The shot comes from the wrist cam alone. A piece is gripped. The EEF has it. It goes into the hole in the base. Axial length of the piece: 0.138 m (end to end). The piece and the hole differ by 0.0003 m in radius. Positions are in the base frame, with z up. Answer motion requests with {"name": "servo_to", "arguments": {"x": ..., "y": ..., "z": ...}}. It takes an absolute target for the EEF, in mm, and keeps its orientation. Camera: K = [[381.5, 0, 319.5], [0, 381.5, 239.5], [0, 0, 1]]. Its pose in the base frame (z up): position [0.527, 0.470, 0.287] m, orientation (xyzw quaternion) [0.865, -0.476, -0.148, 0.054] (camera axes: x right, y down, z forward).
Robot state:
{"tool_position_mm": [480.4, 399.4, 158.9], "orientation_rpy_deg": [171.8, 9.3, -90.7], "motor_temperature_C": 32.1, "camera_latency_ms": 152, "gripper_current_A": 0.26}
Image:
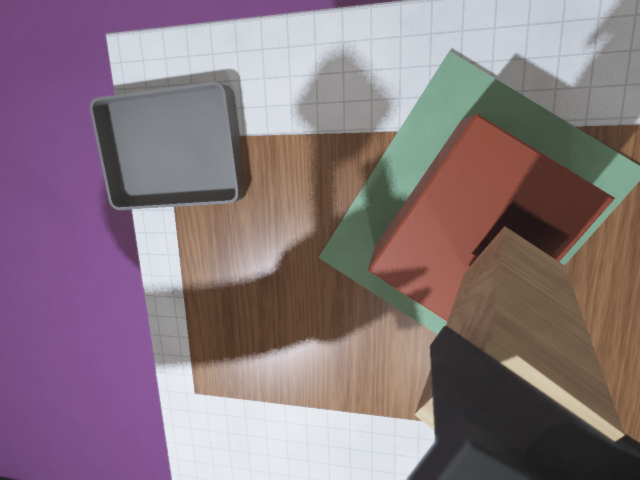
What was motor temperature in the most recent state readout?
32.1 C

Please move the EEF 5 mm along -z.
{"name": "servo_to", "arguments": {"x": 480.4, "y": 399.4, "z": 153.9}}
